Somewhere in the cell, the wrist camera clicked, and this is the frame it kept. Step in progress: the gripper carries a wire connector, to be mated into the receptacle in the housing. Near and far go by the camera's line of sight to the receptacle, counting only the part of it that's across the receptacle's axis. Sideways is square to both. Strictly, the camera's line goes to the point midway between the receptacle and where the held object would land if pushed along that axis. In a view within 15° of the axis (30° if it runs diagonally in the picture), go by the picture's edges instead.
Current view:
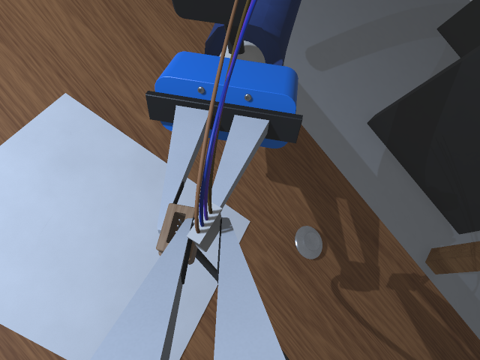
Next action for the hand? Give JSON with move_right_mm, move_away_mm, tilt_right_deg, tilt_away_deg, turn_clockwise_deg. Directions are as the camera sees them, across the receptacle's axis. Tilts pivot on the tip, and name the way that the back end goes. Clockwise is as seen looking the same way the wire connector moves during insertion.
{"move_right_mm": -11.5, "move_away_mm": 12.0, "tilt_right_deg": 0, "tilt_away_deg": 0, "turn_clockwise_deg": -20}
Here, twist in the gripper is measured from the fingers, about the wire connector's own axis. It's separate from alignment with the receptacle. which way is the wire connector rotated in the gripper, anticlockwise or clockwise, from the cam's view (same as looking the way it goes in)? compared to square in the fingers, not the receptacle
clockwise
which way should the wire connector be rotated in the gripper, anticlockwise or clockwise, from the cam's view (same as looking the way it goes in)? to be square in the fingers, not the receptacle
anticlockwise
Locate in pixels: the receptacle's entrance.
(176, 227)
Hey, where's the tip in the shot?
(209, 235)
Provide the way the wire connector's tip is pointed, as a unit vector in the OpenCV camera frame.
[-0.01, 0.39, 0.92]
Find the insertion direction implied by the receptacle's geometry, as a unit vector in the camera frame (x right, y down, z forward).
[-0.01, 0.39, 0.92]
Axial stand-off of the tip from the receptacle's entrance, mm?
0.1 mm
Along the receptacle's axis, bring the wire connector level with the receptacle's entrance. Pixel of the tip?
(210, 235)
